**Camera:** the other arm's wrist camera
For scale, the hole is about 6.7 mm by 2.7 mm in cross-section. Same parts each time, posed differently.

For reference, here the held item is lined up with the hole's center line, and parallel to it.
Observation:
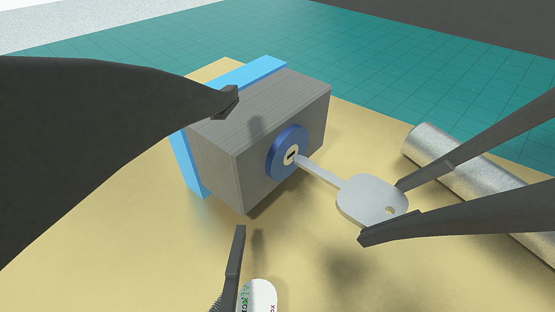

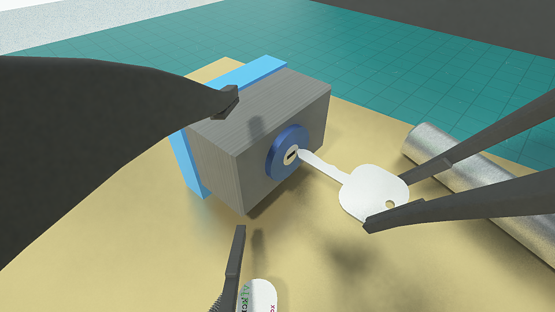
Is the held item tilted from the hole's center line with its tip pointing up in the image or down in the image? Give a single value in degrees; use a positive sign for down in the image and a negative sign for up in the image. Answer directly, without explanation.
-1.0

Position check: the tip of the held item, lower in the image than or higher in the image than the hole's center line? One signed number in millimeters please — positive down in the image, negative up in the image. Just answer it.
-3.6

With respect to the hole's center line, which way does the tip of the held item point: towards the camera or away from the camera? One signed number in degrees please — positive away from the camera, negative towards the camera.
-2.2

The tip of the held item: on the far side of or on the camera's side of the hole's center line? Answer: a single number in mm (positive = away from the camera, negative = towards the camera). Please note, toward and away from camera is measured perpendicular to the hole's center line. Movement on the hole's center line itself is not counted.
4.6

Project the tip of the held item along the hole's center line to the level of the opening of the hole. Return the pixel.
(297, 150)

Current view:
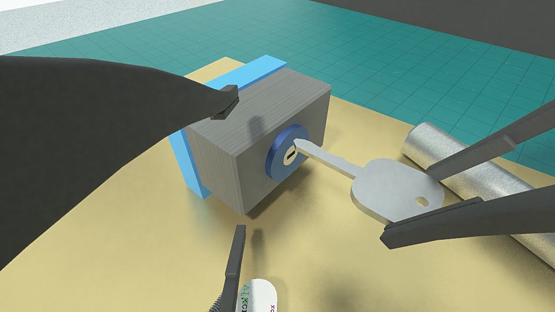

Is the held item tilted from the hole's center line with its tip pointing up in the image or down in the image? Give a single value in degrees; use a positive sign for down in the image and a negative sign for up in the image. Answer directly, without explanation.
2.0

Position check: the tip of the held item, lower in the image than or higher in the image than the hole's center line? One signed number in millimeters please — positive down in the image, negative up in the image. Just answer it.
-6.2

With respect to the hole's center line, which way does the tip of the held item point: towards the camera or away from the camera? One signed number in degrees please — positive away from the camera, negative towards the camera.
-0.2

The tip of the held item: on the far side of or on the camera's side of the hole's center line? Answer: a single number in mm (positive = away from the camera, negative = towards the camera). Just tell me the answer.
-23.4

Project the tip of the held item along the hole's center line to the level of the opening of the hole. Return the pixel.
(277, 131)

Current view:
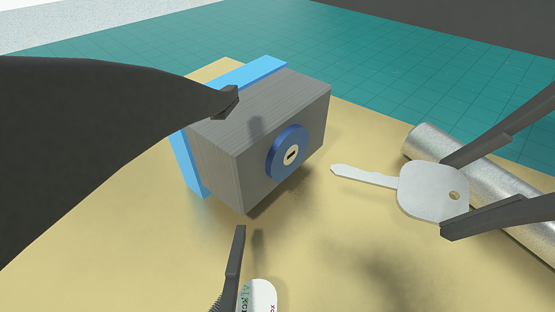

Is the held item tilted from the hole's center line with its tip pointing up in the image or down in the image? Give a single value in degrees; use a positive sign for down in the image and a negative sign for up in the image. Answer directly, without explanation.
16.5

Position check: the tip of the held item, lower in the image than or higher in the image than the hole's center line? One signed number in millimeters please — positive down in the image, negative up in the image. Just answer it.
-4.3

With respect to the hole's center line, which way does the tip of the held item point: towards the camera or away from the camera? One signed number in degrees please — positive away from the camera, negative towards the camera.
-11.8

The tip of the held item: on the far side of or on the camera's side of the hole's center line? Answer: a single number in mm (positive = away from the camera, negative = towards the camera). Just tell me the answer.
-1.6

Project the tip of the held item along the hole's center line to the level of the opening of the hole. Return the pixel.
(294, 147)

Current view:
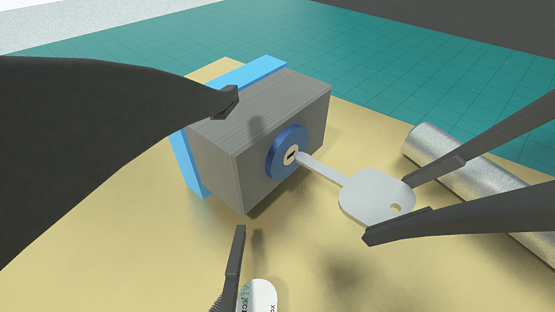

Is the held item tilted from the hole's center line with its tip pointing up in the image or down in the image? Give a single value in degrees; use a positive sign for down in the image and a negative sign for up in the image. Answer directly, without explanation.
0.7

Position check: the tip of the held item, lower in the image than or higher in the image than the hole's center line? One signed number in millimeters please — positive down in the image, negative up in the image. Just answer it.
-1.5

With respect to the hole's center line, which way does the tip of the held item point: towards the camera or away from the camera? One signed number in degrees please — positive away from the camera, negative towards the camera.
1.6

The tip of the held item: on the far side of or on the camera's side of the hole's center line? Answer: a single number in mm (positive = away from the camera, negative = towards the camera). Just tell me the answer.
-3.8

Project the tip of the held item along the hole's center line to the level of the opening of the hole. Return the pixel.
(289, 150)

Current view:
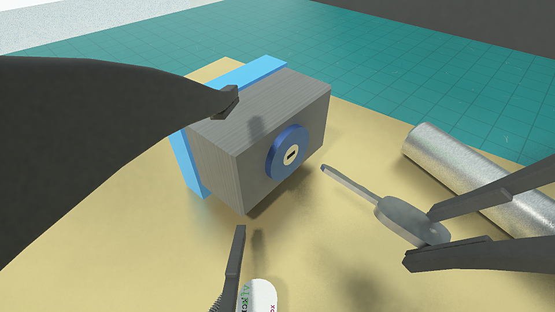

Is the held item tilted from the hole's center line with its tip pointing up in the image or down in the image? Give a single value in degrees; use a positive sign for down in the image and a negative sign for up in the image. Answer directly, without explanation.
-2.3

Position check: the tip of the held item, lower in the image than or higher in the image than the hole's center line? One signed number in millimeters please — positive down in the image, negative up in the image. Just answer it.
-2.9

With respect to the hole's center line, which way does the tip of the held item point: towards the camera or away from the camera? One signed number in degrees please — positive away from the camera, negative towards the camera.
1.8

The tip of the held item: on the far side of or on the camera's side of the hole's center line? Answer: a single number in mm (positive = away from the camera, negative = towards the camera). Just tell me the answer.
-3.9

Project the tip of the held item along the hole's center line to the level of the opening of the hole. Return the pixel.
(291, 148)

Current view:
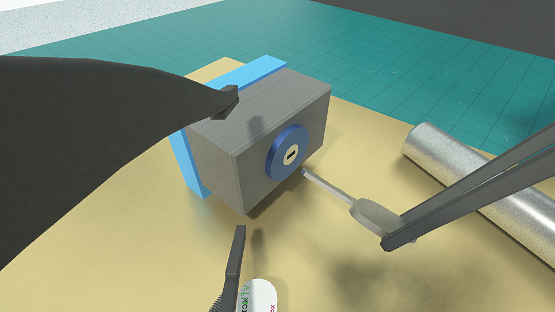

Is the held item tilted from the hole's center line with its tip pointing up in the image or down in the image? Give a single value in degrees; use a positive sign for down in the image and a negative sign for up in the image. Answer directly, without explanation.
-0.9

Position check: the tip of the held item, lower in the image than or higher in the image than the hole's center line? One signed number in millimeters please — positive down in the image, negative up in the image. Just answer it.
3.6

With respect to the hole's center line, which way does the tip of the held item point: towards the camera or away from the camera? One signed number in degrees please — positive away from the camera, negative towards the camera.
0.4

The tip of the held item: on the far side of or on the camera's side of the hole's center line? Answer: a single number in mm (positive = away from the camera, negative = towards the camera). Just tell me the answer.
-0.1

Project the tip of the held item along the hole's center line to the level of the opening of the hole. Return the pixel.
(287, 160)

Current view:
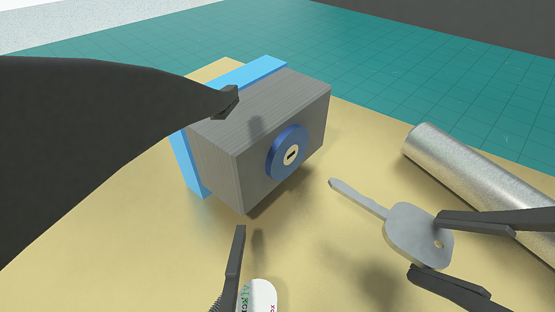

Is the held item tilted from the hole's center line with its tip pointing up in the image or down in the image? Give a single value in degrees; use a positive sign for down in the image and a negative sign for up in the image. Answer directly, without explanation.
-0.9

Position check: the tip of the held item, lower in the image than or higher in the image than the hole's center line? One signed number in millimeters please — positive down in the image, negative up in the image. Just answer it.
1.0

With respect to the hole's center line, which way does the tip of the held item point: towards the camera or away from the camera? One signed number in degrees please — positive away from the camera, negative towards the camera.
-8.5

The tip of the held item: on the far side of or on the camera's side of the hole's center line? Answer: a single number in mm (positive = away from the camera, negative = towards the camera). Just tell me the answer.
0.8

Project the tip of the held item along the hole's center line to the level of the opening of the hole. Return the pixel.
(290, 157)
